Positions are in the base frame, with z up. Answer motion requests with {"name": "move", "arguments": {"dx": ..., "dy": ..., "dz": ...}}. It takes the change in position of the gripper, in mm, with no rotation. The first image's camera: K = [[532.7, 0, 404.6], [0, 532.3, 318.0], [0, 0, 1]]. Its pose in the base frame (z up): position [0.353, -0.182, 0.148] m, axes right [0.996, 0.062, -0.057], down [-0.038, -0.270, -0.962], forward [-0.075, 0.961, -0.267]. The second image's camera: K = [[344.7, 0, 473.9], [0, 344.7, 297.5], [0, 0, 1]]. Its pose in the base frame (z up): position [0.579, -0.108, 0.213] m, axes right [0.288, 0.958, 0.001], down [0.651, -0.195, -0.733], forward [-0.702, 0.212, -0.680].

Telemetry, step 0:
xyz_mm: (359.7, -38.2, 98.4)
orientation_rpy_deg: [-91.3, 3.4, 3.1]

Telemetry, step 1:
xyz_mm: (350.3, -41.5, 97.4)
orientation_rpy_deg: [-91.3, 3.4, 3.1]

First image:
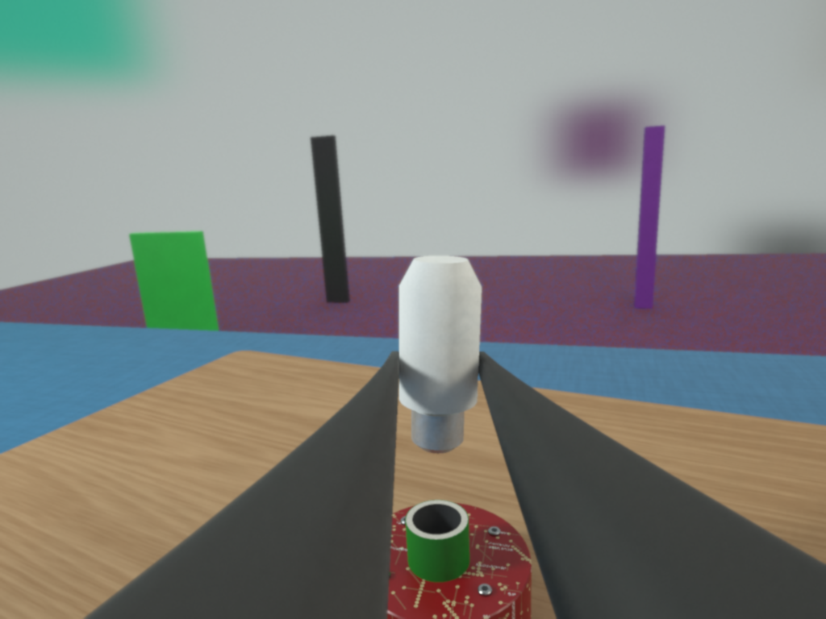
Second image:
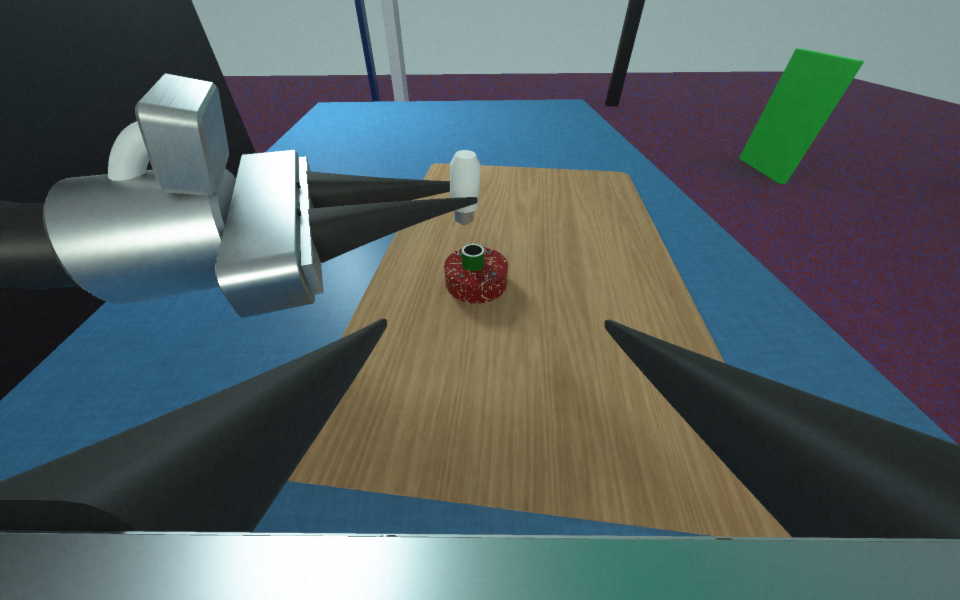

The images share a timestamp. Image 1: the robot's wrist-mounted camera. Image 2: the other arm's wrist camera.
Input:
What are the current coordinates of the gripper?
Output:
(350.3, -41.5, 97.4)
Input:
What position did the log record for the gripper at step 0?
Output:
(359.7, -38.2, 98.4)
